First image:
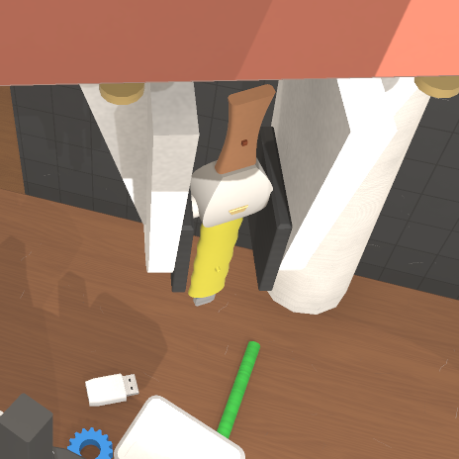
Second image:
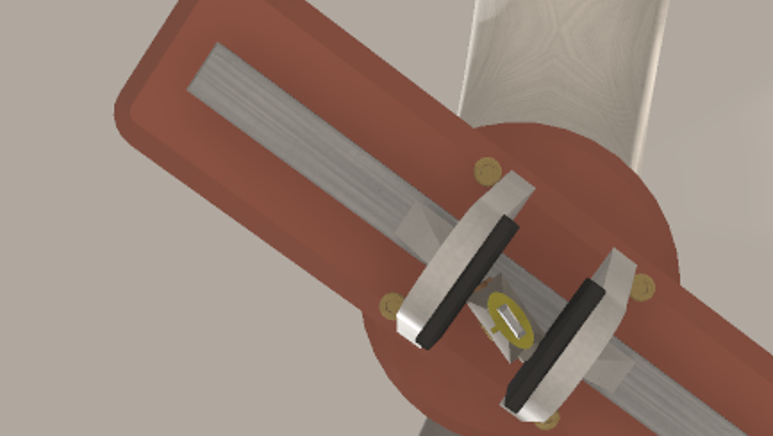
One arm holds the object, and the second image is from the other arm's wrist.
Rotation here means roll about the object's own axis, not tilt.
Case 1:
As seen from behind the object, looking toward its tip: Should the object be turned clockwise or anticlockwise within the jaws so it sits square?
Clockwise
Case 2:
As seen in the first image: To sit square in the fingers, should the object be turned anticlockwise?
No
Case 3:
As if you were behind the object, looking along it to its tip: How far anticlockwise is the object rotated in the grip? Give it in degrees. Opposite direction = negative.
18
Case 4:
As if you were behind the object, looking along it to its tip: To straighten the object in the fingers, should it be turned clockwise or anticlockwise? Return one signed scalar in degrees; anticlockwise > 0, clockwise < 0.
-18
